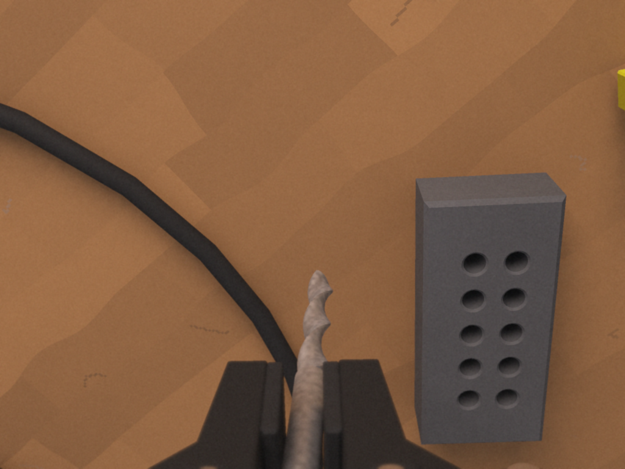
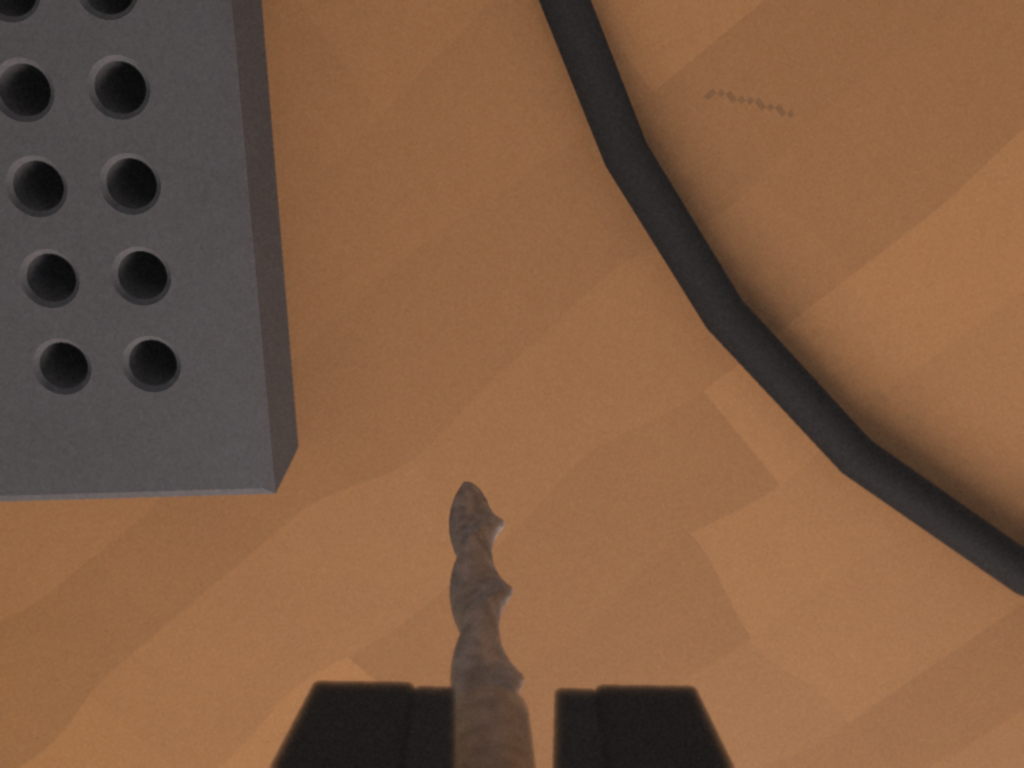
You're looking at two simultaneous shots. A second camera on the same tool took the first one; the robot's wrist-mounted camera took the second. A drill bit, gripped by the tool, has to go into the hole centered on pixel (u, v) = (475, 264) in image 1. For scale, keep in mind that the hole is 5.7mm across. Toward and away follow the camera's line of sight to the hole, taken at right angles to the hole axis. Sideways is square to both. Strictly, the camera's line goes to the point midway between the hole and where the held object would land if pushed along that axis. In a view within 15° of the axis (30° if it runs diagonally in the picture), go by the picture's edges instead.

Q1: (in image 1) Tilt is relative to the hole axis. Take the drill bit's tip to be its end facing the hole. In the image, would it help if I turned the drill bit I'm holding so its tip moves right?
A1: No
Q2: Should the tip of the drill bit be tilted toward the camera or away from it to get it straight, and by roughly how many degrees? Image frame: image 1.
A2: Toward the camera, 2°
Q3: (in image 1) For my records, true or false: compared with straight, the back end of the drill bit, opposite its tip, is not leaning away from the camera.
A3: True
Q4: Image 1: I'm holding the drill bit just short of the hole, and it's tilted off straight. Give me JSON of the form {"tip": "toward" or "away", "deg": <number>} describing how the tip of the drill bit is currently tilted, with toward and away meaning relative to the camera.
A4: {"tip": "away", "deg": 2}
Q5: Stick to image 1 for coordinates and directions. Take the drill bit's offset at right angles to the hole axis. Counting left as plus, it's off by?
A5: 36 mm
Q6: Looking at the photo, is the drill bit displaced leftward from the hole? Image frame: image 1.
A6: Yes
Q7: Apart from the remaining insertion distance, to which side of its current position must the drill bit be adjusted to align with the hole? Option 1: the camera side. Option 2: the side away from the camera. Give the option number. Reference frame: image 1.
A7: 2
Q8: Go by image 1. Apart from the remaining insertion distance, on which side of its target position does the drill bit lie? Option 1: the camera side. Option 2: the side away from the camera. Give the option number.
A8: 1
